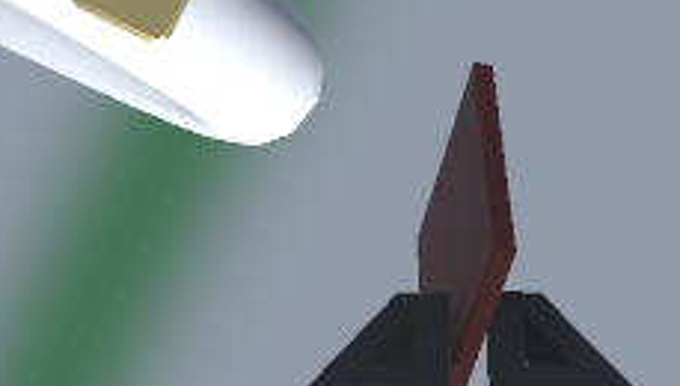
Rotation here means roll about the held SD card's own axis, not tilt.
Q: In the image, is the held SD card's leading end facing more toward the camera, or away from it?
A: away

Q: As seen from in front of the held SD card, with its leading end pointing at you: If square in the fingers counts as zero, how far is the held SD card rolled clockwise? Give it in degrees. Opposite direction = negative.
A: -16
